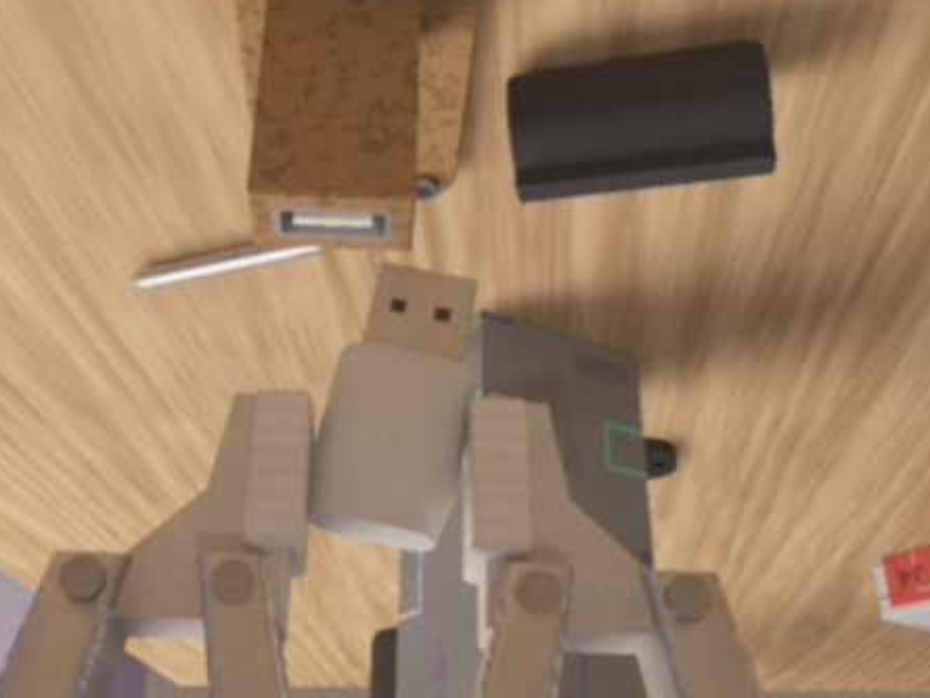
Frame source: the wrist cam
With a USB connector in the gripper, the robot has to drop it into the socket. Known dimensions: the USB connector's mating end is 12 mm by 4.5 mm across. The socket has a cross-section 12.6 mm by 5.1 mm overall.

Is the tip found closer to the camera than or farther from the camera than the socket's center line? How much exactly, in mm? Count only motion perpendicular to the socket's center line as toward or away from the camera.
4.8 mm farther
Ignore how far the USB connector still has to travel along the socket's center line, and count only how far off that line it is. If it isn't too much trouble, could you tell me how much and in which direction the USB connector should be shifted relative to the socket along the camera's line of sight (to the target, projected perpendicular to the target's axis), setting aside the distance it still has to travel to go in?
4.8 mm toward the camera
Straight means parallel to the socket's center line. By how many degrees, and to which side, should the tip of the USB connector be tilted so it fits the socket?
11° to the left
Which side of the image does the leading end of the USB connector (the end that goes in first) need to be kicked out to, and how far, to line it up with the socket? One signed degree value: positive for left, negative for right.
11°
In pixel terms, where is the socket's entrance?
(332, 223)
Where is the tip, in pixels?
(429, 278)
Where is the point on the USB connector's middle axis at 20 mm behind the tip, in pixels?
(394, 427)
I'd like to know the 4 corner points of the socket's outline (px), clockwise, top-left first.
(278, 210), (384, 214), (383, 236), (281, 232)
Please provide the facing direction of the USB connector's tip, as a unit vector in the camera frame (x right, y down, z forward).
[0.21, -0.86, 0.46]
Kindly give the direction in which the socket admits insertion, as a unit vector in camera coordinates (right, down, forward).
[0.03, -0.88, 0.48]
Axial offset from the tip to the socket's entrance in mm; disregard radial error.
4.4 mm
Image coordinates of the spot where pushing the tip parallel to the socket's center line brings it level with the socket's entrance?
(429, 247)
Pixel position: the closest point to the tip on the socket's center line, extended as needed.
(330, 254)
